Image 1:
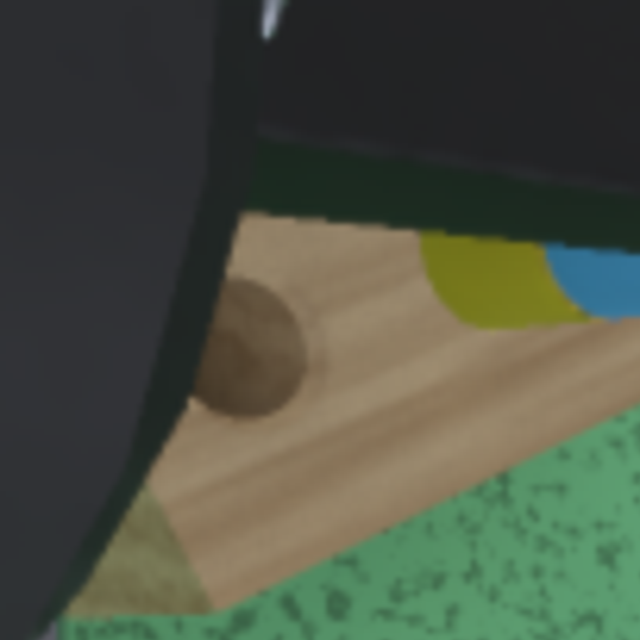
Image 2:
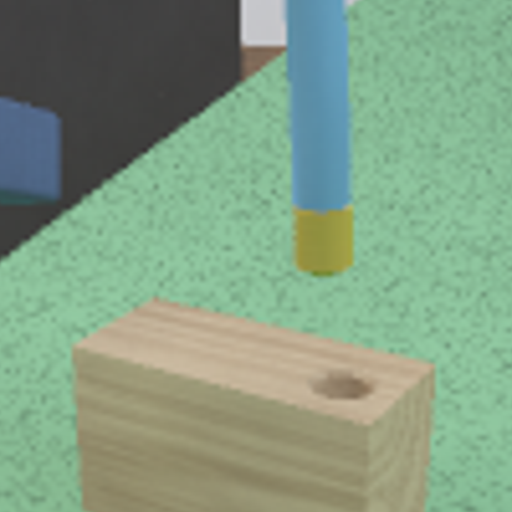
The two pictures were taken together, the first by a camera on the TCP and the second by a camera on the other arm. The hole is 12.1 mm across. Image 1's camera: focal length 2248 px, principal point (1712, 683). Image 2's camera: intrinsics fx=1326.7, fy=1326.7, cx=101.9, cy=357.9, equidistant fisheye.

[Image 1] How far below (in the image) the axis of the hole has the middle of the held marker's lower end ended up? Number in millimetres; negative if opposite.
-5
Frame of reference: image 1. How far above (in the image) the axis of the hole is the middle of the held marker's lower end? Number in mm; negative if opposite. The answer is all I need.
+5
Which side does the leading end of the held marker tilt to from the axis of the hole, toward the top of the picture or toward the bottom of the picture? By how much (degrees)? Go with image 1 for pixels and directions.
0°
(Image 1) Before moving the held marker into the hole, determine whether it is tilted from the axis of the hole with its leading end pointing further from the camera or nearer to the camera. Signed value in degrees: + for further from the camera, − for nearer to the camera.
-3
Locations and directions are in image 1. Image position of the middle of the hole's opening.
(247, 346)
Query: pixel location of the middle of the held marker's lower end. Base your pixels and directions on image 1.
(474, 260)
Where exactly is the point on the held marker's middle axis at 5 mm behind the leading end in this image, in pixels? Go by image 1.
(522, 255)
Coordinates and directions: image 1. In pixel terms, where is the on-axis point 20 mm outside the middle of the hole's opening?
(415, 330)
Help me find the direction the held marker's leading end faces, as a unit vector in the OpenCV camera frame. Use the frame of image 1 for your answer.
[-0.94, 0.02, 0.33]
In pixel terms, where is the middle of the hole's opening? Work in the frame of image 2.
(342, 383)
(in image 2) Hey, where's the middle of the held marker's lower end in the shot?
(323, 267)
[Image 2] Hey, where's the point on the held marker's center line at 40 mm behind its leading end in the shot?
(317, 65)
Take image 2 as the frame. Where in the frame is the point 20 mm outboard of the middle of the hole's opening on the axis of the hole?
(345, 293)
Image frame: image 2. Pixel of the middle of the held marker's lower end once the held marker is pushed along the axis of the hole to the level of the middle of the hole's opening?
(321, 389)
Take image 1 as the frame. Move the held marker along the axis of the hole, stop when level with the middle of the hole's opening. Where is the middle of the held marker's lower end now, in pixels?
(249, 286)
